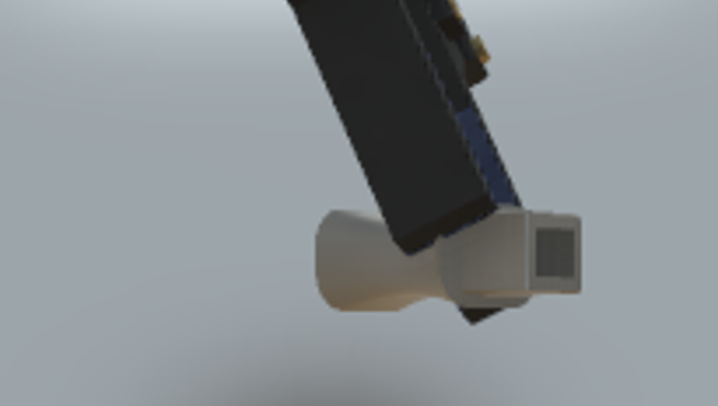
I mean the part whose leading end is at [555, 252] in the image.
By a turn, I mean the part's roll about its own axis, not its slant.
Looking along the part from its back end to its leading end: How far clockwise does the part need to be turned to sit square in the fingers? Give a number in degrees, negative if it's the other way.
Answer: -19

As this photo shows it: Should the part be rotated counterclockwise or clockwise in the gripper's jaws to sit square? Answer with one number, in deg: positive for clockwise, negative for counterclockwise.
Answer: 19

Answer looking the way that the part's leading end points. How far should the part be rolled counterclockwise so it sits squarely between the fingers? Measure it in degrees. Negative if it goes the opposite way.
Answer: 19

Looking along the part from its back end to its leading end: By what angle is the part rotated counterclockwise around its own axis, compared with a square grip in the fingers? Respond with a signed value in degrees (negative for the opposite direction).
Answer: -19
